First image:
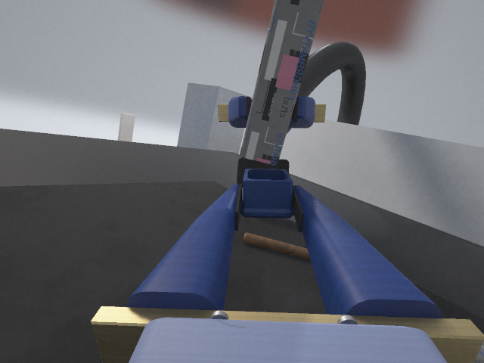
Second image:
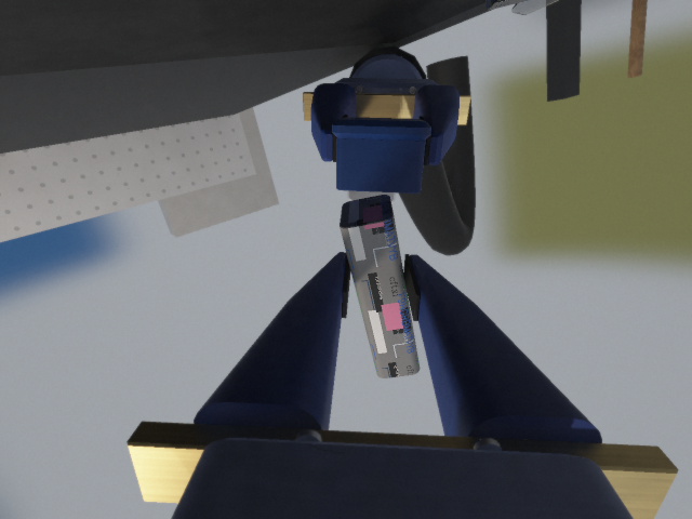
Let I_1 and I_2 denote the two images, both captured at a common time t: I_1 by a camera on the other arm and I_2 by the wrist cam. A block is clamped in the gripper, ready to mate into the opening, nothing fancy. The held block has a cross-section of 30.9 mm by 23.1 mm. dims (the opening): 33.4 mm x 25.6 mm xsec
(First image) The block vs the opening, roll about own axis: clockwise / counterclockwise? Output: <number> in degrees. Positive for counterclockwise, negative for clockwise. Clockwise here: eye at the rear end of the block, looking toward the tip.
-3
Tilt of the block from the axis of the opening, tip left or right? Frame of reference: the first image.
left
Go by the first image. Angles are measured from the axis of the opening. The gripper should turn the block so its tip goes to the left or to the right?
So the tip goes to the right.
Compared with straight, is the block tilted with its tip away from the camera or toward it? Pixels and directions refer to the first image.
It's tilted with its tip away from the camera.
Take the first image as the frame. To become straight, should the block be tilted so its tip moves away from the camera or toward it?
It should be tilted so its tip moves toward the camera.
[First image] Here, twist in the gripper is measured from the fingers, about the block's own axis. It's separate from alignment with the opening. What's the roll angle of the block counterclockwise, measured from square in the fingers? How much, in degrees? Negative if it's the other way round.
-1
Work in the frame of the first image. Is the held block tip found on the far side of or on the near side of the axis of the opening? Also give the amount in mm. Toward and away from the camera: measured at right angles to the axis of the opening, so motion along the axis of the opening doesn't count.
Hard to tell from this view: probably between 14.0 mm to the near side and 4.0 mm to the near side. I'd look again from closer, or from another side.
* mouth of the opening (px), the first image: [266, 174]
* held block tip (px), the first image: [259, 155]
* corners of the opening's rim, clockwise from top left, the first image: [248, 169], [283, 169], [288, 180], [247, 179]
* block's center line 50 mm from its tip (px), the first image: [281, 71]
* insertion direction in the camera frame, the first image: [-0.01, 0.98, 0.21]
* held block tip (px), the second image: [365, 209]
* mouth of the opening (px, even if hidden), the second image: [378, 182]
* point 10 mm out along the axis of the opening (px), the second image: [377, 206]
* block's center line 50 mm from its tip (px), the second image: [384, 299]
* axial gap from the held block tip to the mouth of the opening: 14.1 mm
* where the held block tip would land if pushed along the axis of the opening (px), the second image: [367, 177]
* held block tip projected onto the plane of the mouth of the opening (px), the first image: [259, 176]
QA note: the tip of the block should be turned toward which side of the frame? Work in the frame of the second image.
Right
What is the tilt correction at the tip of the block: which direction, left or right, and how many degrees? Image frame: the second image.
Right, 13°
